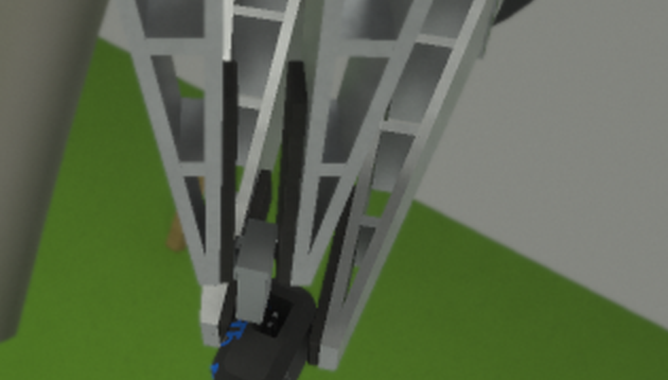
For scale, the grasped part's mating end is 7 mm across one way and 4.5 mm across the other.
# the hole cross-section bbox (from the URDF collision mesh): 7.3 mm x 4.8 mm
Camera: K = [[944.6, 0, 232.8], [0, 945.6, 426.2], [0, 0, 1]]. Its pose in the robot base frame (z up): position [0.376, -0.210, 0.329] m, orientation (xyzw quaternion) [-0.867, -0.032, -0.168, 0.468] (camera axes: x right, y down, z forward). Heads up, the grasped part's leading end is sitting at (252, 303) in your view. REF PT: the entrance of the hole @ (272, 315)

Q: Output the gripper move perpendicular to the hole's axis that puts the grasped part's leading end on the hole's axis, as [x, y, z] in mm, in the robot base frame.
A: [3.2, -1.9, 0.1]
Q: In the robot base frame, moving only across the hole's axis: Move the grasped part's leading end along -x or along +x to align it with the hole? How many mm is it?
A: +x, 3.2 mm
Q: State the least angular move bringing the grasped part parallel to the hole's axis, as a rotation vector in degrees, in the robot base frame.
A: [2, -4, -3]
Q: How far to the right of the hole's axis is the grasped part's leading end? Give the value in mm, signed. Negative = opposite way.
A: -3.1
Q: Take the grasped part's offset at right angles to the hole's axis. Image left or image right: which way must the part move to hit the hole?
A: Image right
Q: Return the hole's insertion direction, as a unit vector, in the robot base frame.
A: [0.38, 0.59, -0.71]
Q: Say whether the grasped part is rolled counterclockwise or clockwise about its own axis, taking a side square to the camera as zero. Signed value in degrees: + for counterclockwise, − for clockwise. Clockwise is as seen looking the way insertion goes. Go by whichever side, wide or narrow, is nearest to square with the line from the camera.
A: -7.8
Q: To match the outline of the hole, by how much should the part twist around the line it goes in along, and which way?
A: Clockwise, 12.9°.
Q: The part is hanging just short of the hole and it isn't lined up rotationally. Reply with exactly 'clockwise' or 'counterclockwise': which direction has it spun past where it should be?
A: counterclockwise
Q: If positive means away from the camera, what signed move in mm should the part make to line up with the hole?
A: -2.1 mm
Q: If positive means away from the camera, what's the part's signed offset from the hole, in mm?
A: +2.1 mm
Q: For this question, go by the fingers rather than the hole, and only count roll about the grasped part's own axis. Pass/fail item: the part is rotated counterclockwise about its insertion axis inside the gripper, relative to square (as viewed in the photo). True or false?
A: False
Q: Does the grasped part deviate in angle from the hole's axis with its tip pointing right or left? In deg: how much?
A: Left, 5.4°
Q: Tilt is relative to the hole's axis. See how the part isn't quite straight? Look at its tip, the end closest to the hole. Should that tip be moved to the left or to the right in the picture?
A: Right
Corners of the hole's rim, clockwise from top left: (268, 292), (294, 302), (276, 339), (250, 328)
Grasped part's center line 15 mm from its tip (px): (257, 258)
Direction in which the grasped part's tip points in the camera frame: [-0.03, 0.34, 0.94]
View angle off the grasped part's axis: 27.3°
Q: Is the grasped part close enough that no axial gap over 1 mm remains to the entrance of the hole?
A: Yes
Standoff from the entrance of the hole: 0.9 mm
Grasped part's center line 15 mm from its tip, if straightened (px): (248, 260)
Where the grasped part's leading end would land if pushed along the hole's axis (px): (253, 306)
